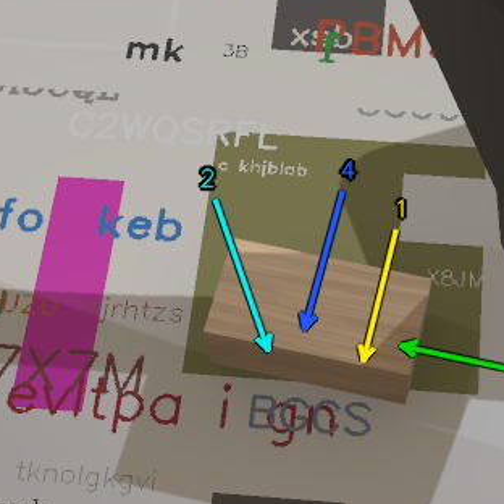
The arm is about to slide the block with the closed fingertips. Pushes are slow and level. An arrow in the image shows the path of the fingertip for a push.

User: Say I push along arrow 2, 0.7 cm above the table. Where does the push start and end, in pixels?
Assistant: From (215, 200) to (267, 349)

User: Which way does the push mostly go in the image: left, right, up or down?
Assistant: down

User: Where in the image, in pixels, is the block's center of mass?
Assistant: (319, 321)

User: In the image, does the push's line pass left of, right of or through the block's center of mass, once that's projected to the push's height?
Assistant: Left of it

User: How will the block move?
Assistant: It slides, and turns counterclockwise by about 45° (seen from above).
